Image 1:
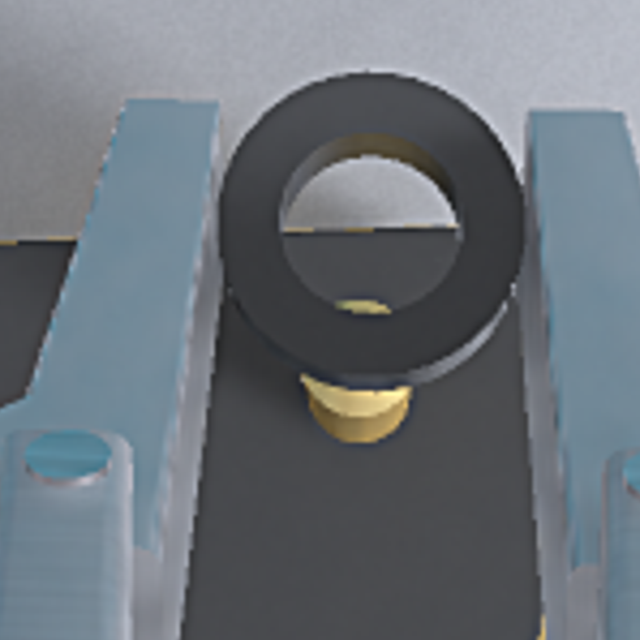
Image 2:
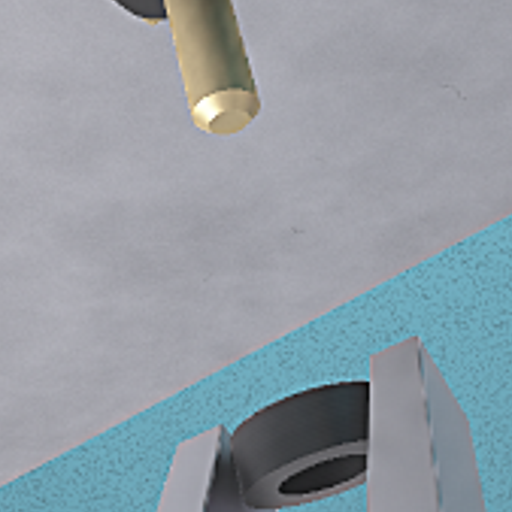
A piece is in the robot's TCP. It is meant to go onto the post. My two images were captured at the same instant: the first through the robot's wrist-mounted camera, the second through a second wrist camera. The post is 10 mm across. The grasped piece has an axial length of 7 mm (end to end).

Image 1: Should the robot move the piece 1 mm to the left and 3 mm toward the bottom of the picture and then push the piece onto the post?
No. Tilt the piece's back end 3.2 degrees toward the bottom of the picture, pivoting on its leading end. Then make that move, and guide it straight on.
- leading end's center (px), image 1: [370, 243]
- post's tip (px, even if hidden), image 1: [358, 355]
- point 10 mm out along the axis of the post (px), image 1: [358, 343]
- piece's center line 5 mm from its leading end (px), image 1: [370, 229]
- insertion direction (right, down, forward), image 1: [0.05, 0.24, 0.97]
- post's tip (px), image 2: [229, 122]
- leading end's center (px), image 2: [310, 417]
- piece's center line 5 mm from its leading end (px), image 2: [321, 455]
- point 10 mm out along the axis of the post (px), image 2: [244, 179]
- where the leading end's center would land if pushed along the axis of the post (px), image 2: [236, 134]
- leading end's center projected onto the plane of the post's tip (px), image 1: [368, 315]
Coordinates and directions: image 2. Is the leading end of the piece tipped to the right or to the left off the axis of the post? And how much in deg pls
1.2 degrees left
